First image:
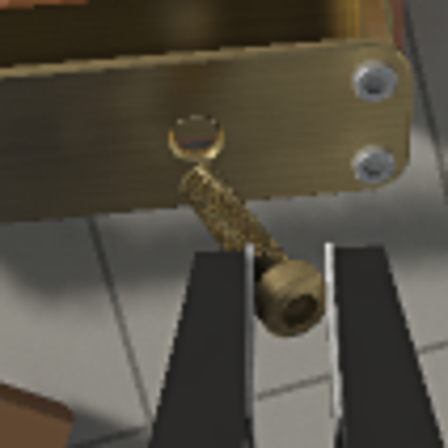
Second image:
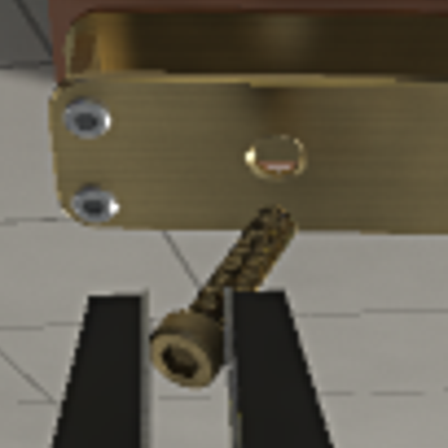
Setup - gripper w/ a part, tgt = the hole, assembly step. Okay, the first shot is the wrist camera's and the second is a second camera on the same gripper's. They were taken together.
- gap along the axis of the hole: 12.4 mm
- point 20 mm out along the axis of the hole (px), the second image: (273, 248)
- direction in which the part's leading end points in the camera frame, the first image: [-0.48, -0.56, 0.67]
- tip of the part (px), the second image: (276, 223)
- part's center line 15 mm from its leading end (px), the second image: (229, 290)
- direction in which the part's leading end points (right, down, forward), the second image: [0.40, -0.59, 0.70]
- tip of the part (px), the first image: (199, 182)
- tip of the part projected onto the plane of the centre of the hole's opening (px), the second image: (278, 169)
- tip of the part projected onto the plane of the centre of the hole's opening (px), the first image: (194, 128)
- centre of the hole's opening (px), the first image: (196, 138)
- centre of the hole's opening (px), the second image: (277, 158)
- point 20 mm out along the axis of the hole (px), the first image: (205, 227)

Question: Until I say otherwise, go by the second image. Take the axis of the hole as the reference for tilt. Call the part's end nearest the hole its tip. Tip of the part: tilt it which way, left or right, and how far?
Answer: 21° to the left

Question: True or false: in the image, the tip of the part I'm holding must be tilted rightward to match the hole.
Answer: False
